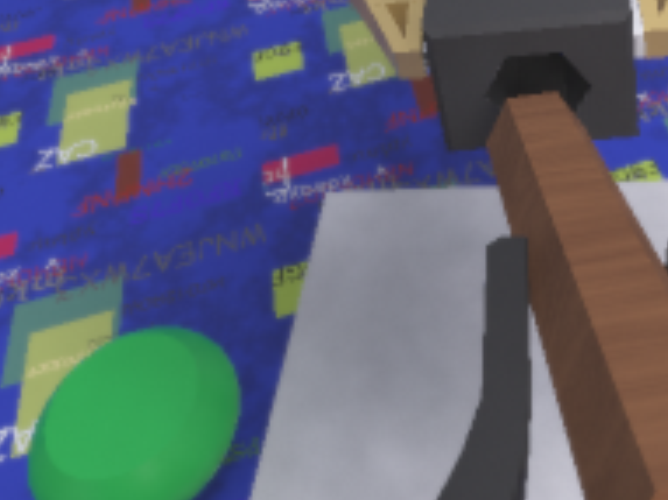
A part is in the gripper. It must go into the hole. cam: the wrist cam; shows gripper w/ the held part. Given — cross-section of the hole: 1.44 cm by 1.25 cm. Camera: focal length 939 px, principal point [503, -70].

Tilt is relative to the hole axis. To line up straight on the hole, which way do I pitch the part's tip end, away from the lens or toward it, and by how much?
Toward the lens, 22.4°

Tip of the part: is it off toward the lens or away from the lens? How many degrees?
Away from the lens, 22.4°

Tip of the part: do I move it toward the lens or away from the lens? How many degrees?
Toward the lens, 22.4°

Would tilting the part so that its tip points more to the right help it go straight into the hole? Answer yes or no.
yes

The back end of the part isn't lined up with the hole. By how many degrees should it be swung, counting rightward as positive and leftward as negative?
-8.4°

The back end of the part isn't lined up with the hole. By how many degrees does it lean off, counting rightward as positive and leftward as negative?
+8.4°
